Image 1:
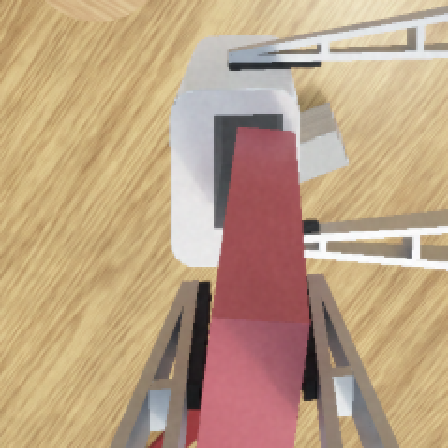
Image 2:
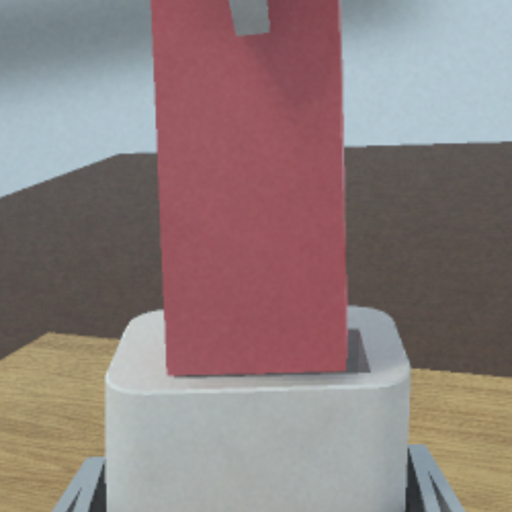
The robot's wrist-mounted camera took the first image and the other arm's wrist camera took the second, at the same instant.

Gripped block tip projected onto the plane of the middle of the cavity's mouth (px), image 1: (260,177)
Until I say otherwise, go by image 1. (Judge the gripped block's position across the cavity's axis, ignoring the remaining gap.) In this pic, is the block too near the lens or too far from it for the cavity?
Too far
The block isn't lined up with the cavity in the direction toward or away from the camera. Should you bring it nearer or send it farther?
Nearer
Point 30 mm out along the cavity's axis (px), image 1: (247,215)
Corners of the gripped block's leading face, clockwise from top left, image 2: (187,338), (347,334), (346,371), (166,375)
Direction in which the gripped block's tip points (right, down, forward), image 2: [0.01, 0.99, 0.11]
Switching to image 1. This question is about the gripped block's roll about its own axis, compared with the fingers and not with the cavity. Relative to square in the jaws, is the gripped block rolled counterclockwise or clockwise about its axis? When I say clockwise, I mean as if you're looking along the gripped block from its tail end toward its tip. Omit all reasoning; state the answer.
Clockwise
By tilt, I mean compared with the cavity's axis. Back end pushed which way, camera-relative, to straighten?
Toward the camera.
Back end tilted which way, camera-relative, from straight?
Away from the camera.
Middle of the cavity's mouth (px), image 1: (248,171)
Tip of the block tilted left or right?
Right
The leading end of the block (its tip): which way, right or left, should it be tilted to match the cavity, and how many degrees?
Left, 2°
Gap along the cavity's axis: 1.0 mm
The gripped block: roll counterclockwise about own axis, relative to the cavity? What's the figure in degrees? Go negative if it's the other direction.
-6
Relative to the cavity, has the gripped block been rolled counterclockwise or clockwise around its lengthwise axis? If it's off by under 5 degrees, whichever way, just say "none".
Clockwise
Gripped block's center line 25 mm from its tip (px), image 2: (258,210)
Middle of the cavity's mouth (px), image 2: (273,351)
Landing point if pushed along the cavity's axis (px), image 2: (262,359)
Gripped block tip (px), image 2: (262,353)
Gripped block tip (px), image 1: (260,178)
